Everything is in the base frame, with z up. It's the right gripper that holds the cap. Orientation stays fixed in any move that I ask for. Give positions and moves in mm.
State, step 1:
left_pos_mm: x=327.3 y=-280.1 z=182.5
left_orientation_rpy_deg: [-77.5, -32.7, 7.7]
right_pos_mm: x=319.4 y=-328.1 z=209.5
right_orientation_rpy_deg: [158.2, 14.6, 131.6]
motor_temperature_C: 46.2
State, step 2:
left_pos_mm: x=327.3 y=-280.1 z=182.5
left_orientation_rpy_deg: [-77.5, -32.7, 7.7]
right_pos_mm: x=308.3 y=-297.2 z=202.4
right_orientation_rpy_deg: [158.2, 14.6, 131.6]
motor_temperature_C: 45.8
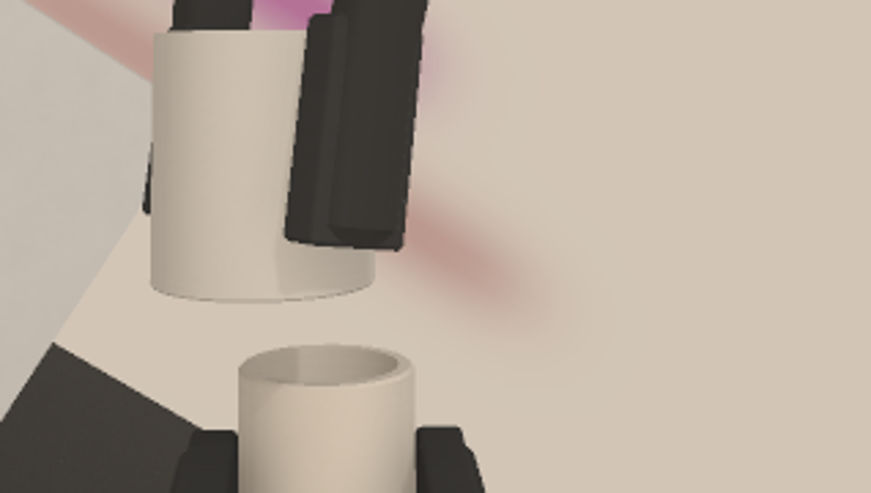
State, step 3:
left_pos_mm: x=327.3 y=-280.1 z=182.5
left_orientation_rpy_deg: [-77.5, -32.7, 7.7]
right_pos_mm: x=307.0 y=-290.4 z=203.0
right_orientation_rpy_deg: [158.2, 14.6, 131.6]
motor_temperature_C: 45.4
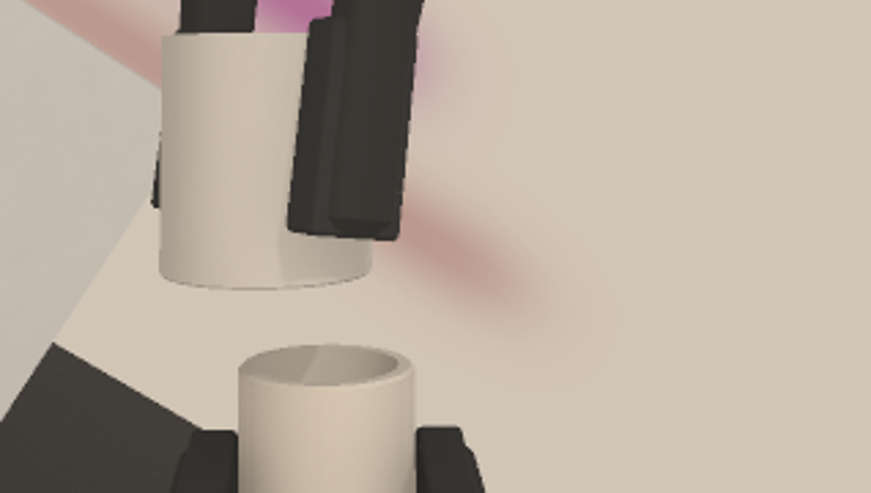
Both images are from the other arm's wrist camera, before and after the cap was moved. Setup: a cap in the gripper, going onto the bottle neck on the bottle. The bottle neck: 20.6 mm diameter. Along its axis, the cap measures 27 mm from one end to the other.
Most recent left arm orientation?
[-77.5, -32.7, 7.7]
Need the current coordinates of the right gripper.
x=307.0 y=-290.4 z=203.0
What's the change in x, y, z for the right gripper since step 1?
x=-12.4 y=37.7 z=-6.5
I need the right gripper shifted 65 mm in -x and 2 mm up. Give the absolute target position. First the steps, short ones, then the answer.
Now at x=307.0 y=-290.4 z=203.0
Move by x=-65.0 y=0.0 z=2.0
x: 307.0 - 65.0 = 242.0
y: -290.4 + 0.0 = -290.4
z: 203.0 + 2.0 = 205.0
Final answer: x=242.0 y=-290.4 z=205.0
